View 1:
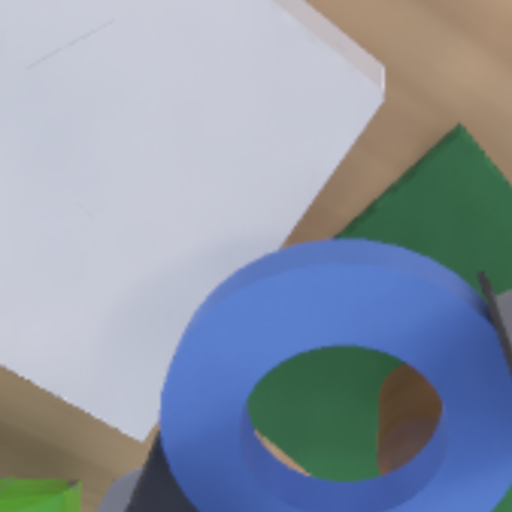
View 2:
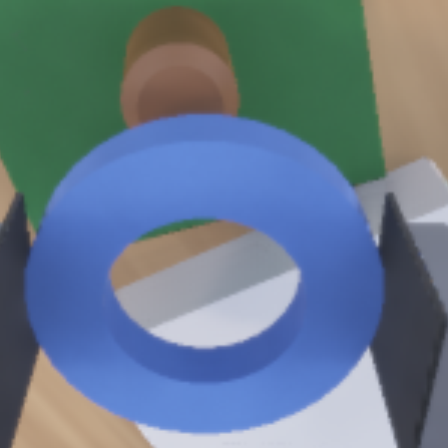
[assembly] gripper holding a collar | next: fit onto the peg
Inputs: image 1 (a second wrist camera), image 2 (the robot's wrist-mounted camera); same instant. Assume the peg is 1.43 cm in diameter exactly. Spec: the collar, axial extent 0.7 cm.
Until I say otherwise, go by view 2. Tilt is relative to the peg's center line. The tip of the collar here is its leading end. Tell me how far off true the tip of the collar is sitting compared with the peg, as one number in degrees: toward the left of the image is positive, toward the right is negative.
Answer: -3°
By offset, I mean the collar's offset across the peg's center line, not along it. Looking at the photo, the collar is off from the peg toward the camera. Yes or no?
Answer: No
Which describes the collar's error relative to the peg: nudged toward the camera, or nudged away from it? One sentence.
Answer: It's nudged away from the camera.
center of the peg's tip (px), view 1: (427, 467)
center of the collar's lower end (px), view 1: (344, 404)
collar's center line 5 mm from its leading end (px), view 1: (344, 427)
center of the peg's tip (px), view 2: (180, 108)
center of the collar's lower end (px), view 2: (204, 272)
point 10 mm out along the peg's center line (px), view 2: (182, 142)
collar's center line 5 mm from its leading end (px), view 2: (204, 295)
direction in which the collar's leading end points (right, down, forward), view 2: [0.00, -0.58, 0.82]
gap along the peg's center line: 7 mm
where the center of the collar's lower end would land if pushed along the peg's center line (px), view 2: (202, 242)
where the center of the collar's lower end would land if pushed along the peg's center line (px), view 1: (348, 373)
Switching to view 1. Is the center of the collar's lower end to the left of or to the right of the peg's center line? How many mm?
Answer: left, 11 mm
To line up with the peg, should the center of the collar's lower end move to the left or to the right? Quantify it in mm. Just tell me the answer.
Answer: right, 11 mm
